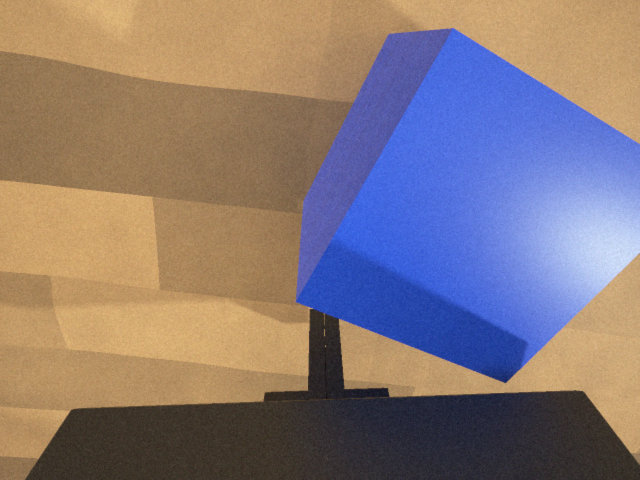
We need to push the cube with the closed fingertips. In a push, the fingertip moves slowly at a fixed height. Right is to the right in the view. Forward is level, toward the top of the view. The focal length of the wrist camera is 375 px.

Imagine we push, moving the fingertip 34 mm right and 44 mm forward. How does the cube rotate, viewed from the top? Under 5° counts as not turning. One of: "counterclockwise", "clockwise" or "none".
counterclockwise

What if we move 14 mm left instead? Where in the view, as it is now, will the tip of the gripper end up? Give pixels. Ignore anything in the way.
(284, 332)

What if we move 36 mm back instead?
(324, 400)

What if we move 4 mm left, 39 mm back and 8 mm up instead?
(314, 424)
